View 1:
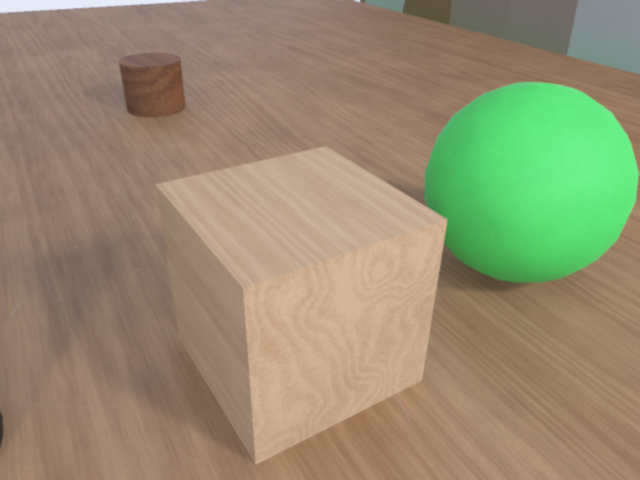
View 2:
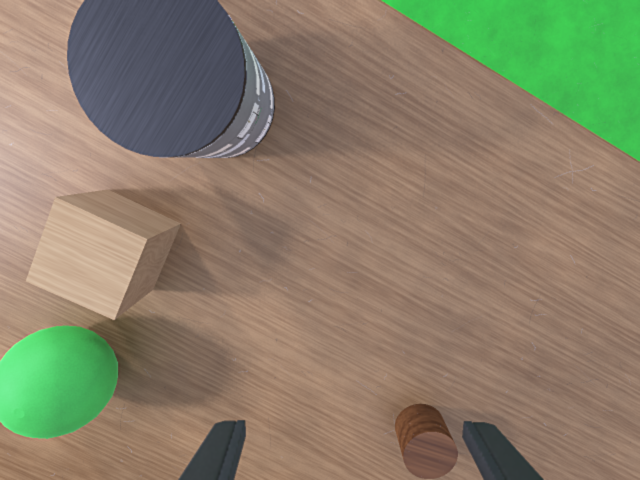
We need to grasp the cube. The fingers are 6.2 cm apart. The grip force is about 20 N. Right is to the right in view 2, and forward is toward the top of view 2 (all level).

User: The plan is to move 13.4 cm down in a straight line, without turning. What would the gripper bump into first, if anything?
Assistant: Nothing
